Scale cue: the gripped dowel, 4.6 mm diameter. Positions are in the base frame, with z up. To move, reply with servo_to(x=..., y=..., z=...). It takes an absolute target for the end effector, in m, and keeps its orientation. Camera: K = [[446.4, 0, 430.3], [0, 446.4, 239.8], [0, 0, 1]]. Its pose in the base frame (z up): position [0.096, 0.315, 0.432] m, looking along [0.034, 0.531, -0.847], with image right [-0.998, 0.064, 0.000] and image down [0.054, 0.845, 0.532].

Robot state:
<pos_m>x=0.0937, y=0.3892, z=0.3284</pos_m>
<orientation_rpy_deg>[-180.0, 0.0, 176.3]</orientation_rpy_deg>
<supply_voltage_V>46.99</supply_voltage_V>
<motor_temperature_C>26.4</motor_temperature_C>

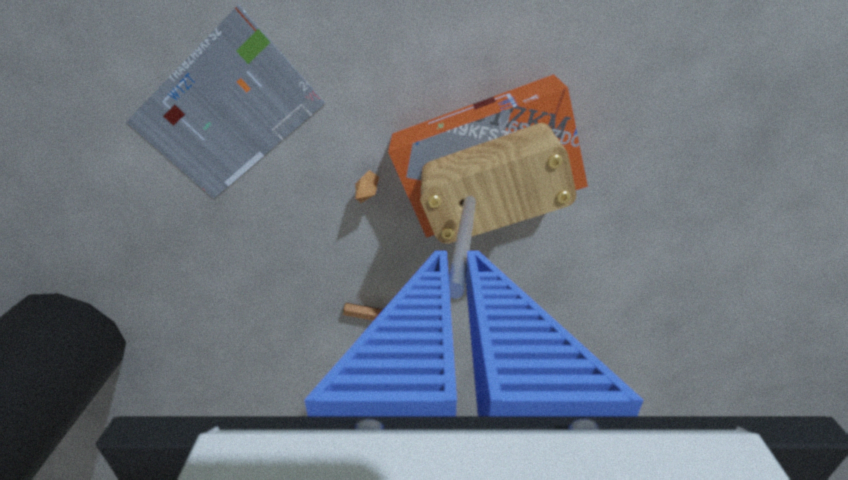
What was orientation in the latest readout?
[-180.0, 0.0, 176.3]
